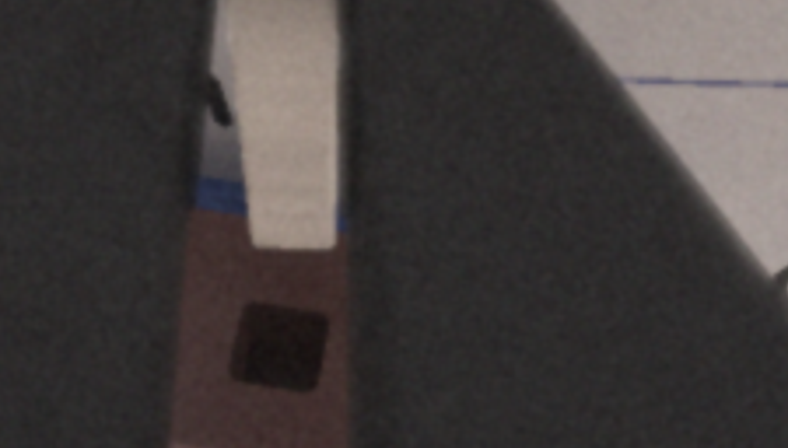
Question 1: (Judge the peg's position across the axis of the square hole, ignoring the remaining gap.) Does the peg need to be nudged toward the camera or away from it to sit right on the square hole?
Toward it
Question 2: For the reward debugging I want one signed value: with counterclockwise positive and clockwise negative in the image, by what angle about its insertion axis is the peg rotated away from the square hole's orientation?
9°
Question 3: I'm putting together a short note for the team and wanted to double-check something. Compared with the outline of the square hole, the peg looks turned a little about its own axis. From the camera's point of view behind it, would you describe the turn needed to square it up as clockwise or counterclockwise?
Clockwise
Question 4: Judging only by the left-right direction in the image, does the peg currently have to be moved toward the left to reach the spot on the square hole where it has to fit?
Yes
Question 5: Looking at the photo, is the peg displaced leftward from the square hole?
No
